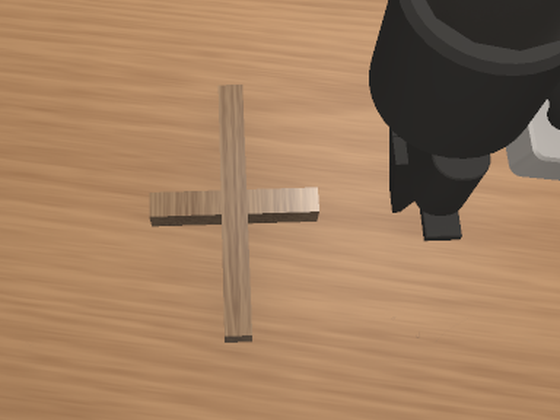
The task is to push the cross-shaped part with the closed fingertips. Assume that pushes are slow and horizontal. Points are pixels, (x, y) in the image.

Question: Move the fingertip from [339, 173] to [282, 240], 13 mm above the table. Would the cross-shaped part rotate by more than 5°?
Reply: Yes
